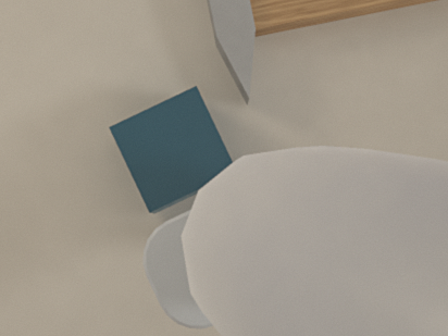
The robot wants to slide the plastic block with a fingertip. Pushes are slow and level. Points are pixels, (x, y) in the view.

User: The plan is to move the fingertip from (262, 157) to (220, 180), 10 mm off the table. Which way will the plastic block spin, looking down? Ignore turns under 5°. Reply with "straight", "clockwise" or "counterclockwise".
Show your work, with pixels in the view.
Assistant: In the view, it goes mostly left.
The center of mass is at (174, 152).
The push's line passes below the center of mass.
Pushing left, below the center of mass, turns it clockwise.
Answer: clockwise
